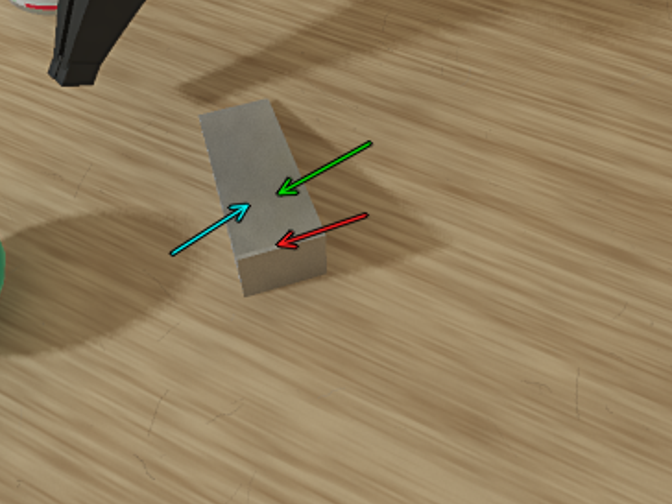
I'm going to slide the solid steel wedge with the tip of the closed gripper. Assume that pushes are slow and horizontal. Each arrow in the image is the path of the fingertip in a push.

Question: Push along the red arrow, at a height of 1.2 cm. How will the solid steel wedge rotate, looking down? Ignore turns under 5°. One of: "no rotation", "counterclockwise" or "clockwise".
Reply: clockwise
